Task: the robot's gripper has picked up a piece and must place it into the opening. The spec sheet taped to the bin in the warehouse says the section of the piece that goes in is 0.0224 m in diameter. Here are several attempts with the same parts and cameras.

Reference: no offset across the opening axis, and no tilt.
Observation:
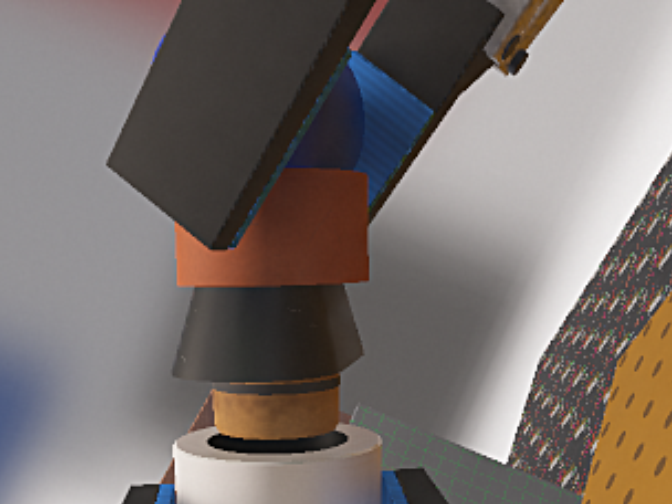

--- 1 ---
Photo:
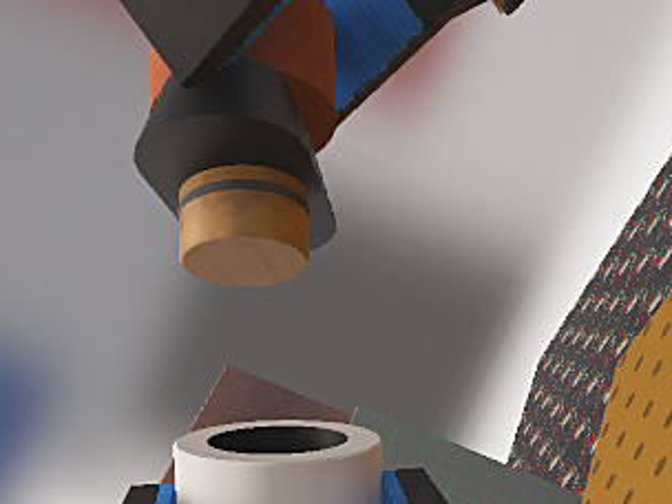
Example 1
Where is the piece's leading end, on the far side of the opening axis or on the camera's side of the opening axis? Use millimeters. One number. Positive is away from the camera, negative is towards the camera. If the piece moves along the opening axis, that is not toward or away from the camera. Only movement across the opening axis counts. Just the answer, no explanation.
2.1
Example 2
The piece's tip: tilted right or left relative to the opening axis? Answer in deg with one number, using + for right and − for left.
-1
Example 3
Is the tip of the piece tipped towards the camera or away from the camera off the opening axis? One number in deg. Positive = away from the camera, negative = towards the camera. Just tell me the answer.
-23
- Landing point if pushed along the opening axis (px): (250, 437)

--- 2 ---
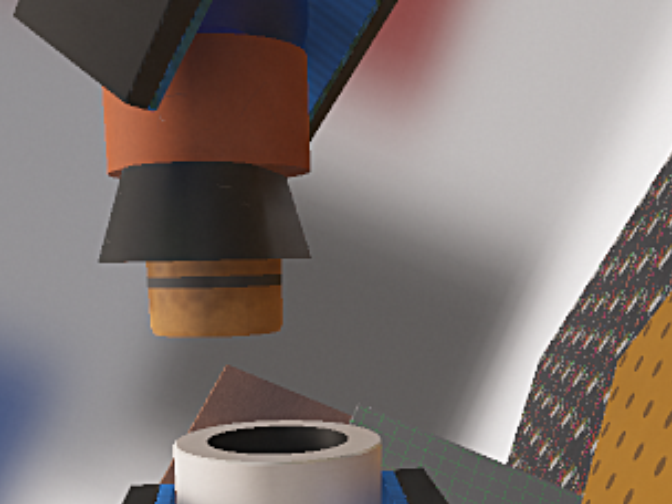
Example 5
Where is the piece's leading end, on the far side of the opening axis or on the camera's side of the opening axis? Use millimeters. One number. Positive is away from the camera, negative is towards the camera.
-2.2
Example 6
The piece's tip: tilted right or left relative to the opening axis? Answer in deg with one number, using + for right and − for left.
0
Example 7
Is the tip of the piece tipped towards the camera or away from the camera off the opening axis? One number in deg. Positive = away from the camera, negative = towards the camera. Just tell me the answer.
0
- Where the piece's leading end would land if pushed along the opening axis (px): (222, 443)
